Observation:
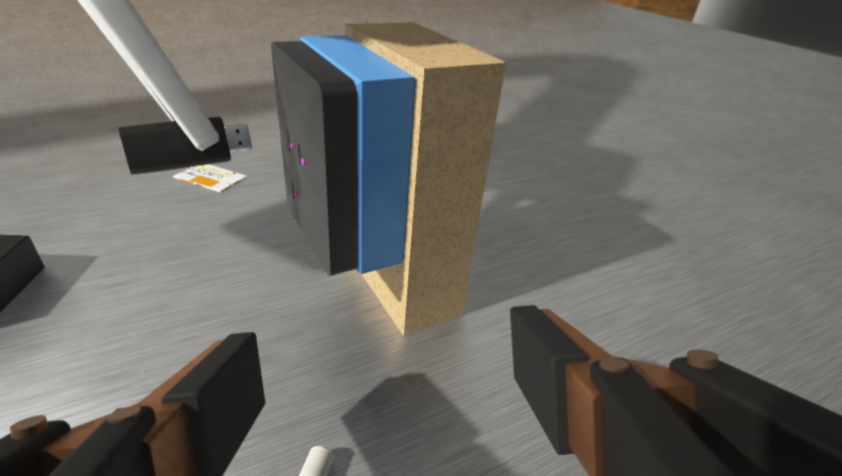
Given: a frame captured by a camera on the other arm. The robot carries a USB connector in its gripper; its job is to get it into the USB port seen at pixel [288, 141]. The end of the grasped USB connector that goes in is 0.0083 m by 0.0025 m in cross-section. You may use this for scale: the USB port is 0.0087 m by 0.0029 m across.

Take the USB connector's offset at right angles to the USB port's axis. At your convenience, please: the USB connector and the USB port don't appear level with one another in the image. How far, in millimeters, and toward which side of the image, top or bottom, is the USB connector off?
Toward the top, 3 mm
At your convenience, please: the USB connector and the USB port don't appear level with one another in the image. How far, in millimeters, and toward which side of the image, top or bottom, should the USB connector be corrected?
Toward the bottom, 3 mm
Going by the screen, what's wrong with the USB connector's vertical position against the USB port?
It's high
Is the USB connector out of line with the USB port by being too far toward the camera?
Yes
